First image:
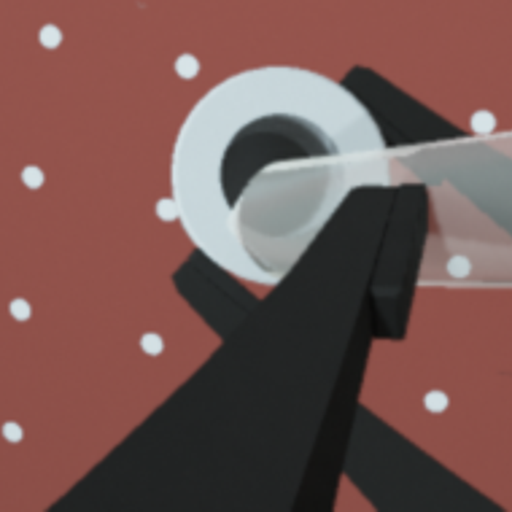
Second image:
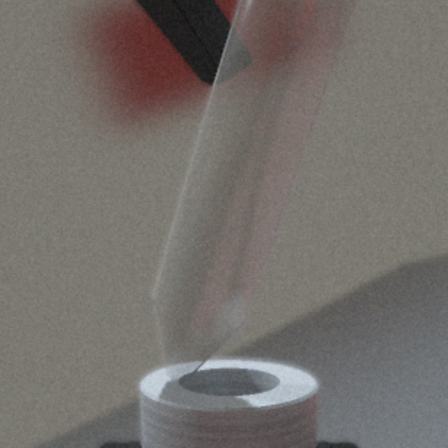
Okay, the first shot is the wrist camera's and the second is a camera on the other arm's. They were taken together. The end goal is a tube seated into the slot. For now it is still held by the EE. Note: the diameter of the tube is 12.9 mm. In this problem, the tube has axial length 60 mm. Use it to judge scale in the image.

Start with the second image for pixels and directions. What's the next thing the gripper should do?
Tilt the tube's tail end 16 deg left and 20 deg farther from the camera, pivoting on its tip. Move the tube 7.5 mm right. Then push it straight in.
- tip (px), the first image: (240, 222)
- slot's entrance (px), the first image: (282, 175)
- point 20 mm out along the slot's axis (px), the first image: (300, 166)
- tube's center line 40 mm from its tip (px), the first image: (458, 213)
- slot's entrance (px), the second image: (229, 380)
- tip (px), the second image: (177, 375)
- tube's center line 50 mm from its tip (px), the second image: (289, 27)
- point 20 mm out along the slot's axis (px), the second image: (229, 241)
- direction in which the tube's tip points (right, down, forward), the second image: [-0.29, 0.87, 0.41]
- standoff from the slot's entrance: 0.8 mm
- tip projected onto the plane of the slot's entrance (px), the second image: (177, 380)
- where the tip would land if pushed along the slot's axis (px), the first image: (240, 222)
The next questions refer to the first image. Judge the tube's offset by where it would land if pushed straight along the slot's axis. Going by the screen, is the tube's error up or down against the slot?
The error is down on the screen.
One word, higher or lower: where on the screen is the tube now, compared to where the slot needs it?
lower
